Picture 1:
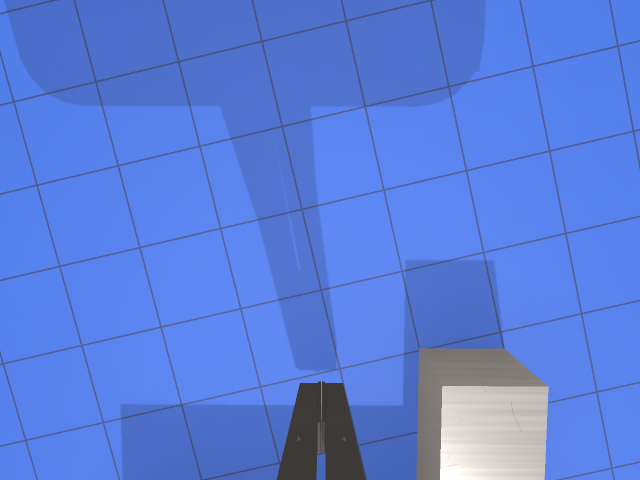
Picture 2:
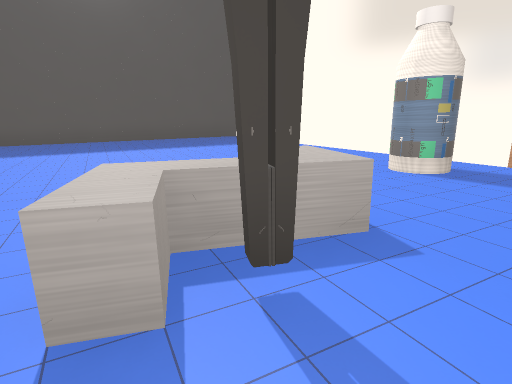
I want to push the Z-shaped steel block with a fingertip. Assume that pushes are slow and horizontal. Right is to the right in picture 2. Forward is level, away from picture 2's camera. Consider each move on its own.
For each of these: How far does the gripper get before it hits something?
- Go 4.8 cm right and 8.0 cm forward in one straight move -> About 4.4 cm
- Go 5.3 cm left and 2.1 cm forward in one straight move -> About 3.1 cm
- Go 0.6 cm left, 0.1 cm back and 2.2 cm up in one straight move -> All the way
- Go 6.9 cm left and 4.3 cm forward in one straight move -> About 3.6 cm
